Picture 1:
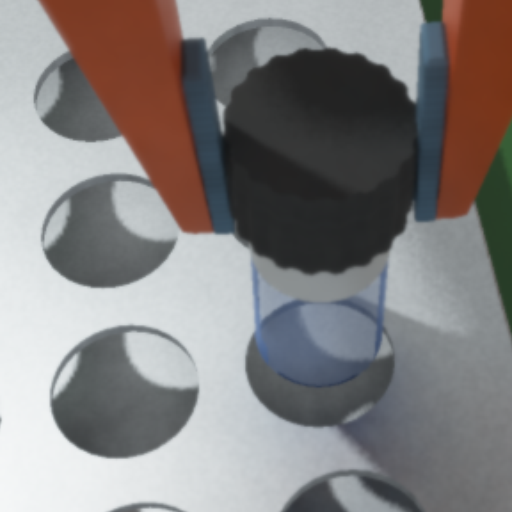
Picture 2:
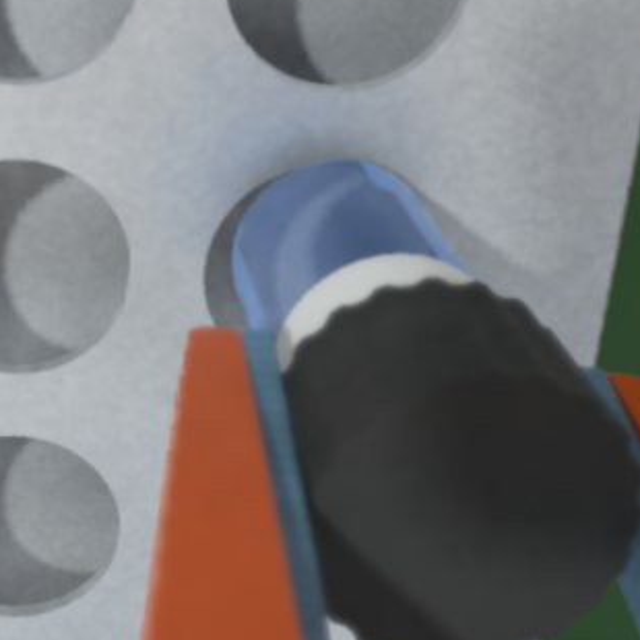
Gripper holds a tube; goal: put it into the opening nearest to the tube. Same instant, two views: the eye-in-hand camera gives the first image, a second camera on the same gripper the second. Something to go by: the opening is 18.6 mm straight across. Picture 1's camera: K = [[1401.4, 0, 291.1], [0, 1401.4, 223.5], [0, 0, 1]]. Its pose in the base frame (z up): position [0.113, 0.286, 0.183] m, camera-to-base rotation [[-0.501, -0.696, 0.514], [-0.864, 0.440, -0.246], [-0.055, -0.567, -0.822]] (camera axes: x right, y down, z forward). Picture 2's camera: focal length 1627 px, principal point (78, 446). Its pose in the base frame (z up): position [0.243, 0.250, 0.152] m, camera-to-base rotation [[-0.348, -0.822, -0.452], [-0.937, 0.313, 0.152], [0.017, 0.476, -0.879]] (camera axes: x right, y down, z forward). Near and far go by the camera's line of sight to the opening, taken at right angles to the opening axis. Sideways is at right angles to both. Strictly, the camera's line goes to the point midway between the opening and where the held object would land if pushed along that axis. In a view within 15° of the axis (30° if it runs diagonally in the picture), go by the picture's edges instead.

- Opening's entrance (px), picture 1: (319, 359)
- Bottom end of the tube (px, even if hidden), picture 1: (318, 334)
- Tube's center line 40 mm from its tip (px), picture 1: (320, 134)
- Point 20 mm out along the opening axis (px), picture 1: (312, 272)
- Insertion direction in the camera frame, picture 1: [0.05, 0.57, 0.82]
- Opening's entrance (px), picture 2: (318, 275)
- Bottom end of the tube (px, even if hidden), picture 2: (328, 250)
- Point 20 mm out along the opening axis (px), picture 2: (360, 385)
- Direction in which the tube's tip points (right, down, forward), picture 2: [-0.06, -0.48, 0.88]
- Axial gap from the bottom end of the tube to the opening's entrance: 0.0014 m
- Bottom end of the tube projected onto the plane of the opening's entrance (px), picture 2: (326, 244)
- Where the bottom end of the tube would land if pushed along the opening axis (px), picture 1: (319, 340)
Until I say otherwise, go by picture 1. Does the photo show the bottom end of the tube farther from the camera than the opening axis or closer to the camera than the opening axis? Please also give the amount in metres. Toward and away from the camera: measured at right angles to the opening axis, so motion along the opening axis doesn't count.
Farther, 0.0027 m
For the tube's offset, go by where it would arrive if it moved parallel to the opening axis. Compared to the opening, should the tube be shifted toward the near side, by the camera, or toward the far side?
Toward the near side, 2.7 mm.
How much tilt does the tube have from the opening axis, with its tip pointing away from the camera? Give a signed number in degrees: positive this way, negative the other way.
0
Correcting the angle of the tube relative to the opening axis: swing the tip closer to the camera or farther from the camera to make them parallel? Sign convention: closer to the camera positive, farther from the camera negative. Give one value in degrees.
0
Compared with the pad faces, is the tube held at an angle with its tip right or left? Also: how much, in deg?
Left, 3°
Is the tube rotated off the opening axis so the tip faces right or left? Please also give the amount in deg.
Left, 3°
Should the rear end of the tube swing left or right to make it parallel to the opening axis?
Left
